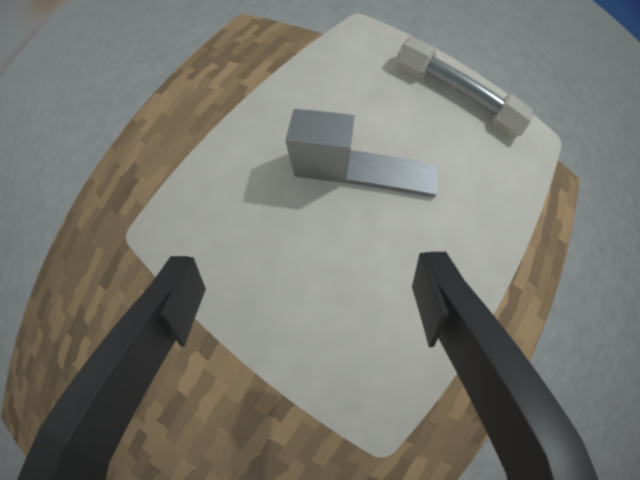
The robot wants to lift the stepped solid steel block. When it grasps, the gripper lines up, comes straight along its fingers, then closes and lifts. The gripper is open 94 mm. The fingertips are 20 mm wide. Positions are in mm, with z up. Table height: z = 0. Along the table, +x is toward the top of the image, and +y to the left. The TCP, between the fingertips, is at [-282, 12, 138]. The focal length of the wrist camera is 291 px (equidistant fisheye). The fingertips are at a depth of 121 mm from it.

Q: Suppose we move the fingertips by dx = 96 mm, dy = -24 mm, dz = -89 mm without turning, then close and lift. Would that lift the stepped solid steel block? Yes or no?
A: No

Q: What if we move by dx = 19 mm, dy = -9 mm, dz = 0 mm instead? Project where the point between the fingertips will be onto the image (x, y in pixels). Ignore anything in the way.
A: [325, 228]

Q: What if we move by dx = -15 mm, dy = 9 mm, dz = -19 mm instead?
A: [289, 310]

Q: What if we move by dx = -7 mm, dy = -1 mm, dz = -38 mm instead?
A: [312, 295]

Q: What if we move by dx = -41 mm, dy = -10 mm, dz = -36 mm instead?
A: [329, 357]
